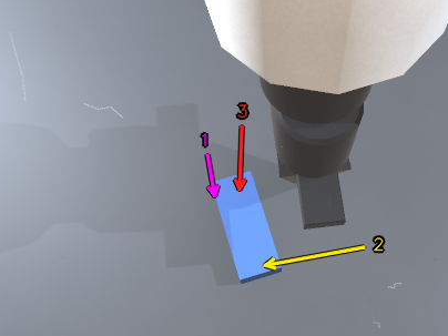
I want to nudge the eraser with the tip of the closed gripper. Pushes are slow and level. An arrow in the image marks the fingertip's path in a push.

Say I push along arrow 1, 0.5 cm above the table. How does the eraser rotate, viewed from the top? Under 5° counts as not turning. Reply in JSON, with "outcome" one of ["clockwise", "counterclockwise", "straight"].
{"outcome": "counterclockwise"}
